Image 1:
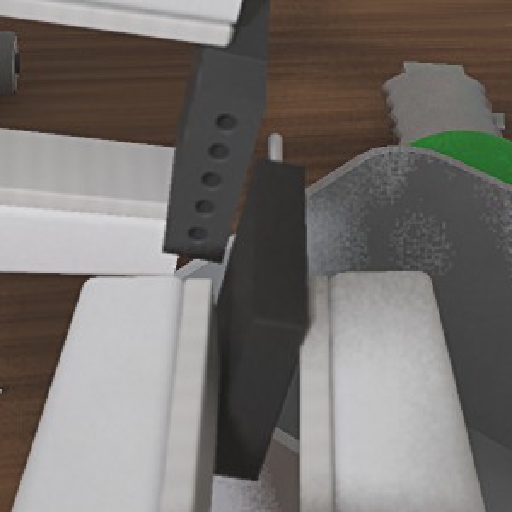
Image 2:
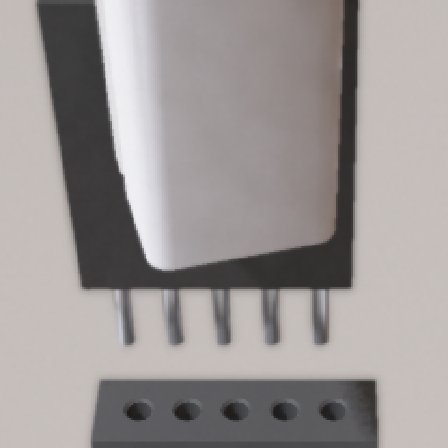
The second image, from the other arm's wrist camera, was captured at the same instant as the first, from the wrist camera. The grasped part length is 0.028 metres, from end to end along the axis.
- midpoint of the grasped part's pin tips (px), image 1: (258, 197)
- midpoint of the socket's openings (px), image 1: (211, 181)
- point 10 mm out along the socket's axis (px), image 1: (206, 244)
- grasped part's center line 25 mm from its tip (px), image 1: (255, 379)
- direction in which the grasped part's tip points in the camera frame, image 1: [-0.04, -0.64, 0.77]
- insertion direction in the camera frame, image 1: [-0.03, -0.63, 0.77]
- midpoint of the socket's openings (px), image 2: (236, 409)
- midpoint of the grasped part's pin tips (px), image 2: (223, 340)
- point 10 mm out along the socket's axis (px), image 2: (230, 304)
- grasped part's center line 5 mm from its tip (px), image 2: (219, 287)
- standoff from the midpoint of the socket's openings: 2.5 mm
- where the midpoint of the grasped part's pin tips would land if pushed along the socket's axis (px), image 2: (224, 364)
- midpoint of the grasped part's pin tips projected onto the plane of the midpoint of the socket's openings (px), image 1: (259, 182)
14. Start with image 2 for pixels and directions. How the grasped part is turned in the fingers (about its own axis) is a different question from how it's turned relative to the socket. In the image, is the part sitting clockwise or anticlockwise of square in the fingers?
clockwise
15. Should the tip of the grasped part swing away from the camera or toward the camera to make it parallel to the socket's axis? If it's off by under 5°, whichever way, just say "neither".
neither
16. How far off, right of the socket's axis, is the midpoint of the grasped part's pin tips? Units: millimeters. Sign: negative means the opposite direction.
-0.6
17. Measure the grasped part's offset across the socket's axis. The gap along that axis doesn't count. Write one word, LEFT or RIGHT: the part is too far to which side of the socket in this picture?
LEFT
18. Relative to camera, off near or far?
Far
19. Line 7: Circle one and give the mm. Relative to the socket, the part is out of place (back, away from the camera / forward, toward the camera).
Back, away from the camera, 4.7 mm
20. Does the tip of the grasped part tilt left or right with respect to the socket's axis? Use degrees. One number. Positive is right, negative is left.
0
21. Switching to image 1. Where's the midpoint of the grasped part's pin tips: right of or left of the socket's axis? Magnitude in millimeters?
right, 4.7 mm
